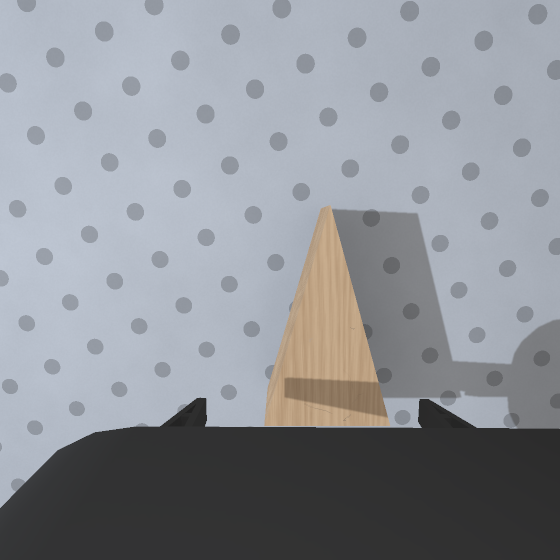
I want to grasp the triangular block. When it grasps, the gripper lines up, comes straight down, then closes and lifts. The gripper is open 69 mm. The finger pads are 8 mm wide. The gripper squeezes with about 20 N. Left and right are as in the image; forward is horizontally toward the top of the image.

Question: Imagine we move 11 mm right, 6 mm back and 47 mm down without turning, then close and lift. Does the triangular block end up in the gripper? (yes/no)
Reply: yes

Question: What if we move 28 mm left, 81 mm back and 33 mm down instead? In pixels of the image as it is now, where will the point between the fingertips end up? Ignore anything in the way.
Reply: (241, 543)

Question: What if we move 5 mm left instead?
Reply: (298, 409)

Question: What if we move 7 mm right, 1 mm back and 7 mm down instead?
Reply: (330, 404)
